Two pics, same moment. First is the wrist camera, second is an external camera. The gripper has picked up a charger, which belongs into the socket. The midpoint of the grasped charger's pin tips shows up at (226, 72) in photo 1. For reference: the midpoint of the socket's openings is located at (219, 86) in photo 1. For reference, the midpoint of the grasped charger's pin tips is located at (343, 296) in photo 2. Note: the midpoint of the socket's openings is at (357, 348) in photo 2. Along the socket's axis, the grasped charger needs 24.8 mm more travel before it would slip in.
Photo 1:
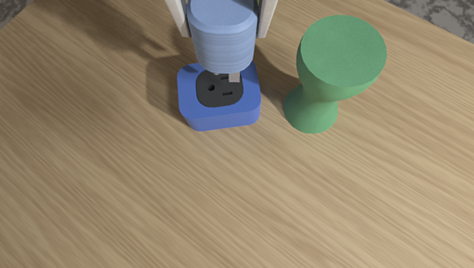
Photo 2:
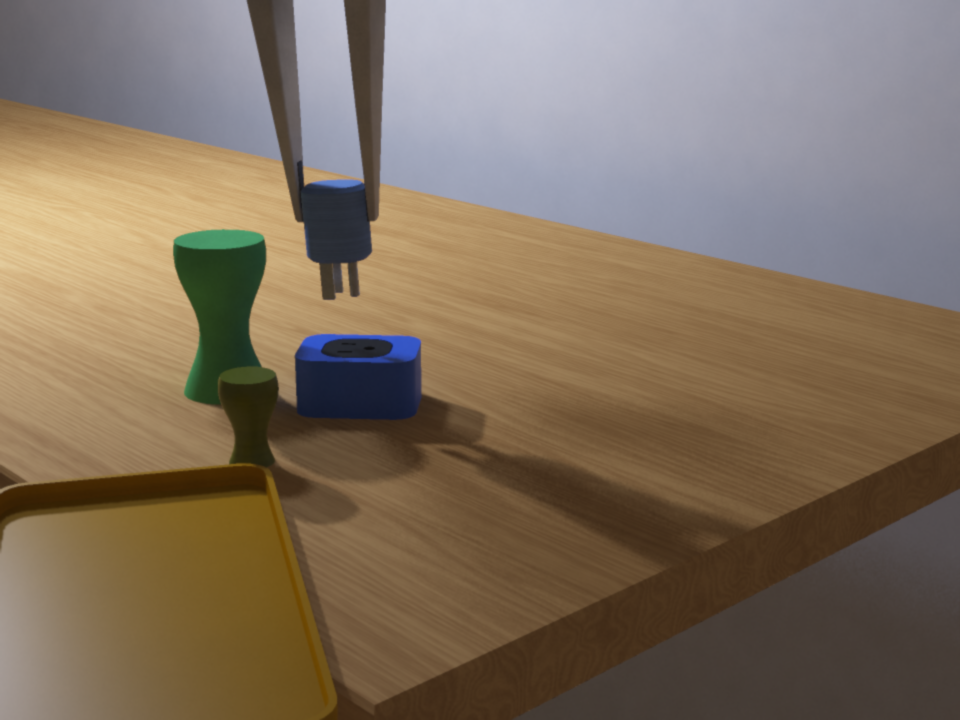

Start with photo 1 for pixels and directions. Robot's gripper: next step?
Swing the charger's tail end 3 deg to the left, pivoting on its tip. Turn it 8 deg anticlockwise, as seen from its tail end. Shift the charger 6.4 mm to the left and 4.6 mm away from the viewer. Then push it straight in.
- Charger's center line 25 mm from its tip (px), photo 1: (224, 47)
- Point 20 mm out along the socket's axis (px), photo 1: (215, 71)
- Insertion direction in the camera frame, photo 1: [0.05, 0.30, 0.95]
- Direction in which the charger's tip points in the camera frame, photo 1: [-0.01, 0.30, 0.95]
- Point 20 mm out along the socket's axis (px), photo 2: (356, 308)
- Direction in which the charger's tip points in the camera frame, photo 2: [0.06, 0.95, 0.30]
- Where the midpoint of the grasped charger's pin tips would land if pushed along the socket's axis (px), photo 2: (344, 345)
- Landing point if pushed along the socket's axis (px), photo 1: (229, 90)
